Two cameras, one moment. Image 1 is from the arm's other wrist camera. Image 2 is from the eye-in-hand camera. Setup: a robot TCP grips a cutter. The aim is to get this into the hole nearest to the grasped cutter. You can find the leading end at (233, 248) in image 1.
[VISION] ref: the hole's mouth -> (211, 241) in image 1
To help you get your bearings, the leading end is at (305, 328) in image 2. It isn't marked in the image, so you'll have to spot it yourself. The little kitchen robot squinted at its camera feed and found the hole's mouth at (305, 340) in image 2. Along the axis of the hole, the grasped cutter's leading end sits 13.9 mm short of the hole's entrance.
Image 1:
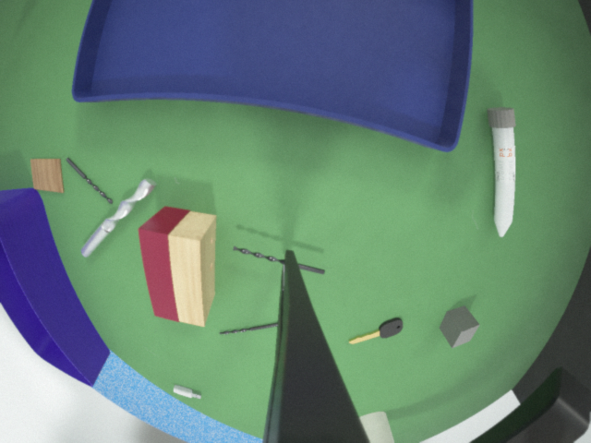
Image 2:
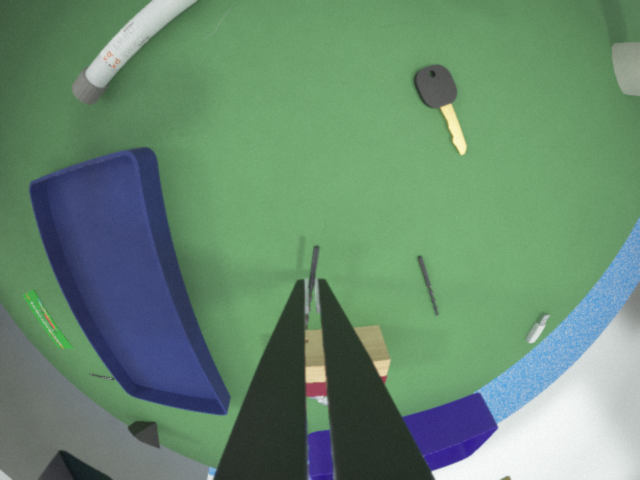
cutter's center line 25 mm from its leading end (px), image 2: (309, 296)
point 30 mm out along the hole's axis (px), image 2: (303, 305)
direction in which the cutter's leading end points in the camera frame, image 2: [-0.13, 0.92, 0.37]
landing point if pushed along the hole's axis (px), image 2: (306, 343)
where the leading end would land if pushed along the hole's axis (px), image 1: (210, 244)
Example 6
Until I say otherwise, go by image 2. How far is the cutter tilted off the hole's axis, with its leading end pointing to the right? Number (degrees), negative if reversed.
-8.7
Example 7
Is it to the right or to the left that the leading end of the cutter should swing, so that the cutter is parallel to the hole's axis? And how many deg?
right, 8.7°
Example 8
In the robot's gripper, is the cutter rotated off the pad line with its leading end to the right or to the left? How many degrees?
left, 8.7°
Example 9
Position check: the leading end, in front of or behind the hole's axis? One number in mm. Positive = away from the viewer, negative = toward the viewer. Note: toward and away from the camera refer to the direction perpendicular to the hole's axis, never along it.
-2.7
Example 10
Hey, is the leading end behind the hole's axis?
no
